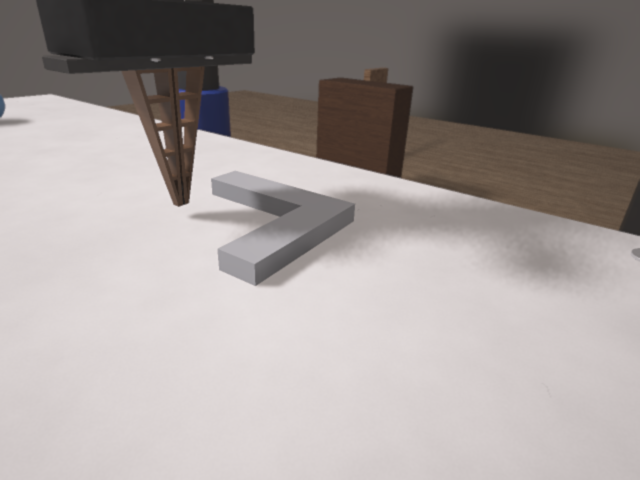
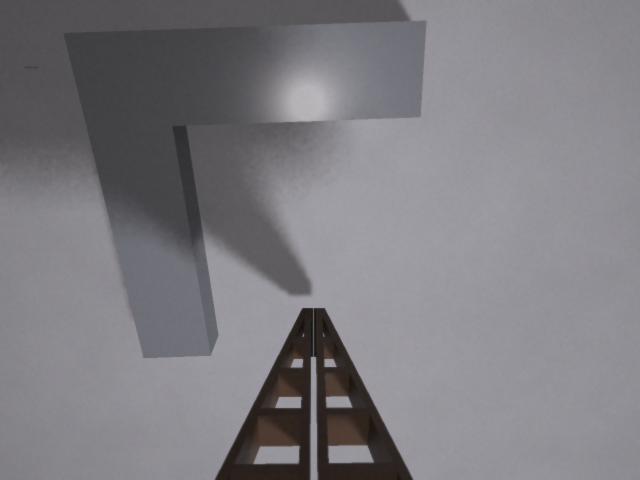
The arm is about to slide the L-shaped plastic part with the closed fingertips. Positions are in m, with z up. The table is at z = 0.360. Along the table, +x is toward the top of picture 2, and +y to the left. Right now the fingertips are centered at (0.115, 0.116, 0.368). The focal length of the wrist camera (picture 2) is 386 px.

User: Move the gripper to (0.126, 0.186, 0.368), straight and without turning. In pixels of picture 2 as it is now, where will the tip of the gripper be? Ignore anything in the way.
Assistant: (113, 289)

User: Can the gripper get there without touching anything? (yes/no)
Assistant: no
